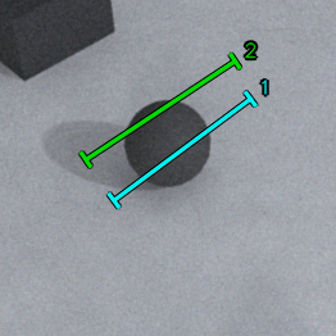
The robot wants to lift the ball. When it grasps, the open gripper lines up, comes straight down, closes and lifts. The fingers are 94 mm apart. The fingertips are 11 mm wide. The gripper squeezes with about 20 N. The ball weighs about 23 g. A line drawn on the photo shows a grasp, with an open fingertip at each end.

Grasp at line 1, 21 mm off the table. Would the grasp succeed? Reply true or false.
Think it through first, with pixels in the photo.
Open fingertips: (113, 200) and (250, 98)
Way in: clear.
The fingers overlap it by 21 mm from their tips.
Width at the pads: 40 mm
Once gripped, the pads press on it about 15° from head-on.
Weight: about 23 g
Center of mass: (167, 143), 8 mm horizontally from the middle of where it's gripped
The pads can hold that.
Answer: true
